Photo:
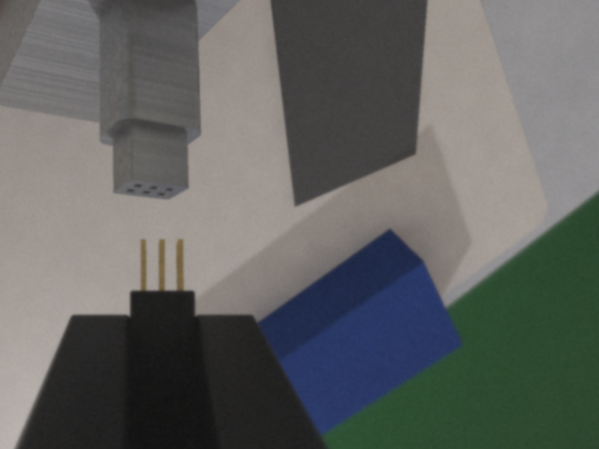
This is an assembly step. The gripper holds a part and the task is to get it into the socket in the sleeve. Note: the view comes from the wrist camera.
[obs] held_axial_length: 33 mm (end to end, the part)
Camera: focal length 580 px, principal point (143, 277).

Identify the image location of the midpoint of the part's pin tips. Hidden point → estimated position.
(161, 241)
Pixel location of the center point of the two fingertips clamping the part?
(161, 387)
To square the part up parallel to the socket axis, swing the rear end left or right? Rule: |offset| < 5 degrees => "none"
none
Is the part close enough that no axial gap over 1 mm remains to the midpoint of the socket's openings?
no
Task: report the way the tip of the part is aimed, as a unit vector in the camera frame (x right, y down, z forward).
[0.00, -0.99, 0.17]
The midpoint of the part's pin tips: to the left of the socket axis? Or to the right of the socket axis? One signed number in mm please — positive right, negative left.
1
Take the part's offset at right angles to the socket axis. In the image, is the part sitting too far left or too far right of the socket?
Right
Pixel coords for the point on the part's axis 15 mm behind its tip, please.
(162, 349)
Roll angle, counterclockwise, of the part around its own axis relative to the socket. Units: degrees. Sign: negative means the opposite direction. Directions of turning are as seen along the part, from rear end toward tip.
25
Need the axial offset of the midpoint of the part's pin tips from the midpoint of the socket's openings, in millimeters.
9 mm
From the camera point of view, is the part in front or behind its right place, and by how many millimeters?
In front, 3 mm
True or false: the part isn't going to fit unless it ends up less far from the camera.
False
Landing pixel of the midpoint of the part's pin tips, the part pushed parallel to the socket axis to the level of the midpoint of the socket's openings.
(160, 183)
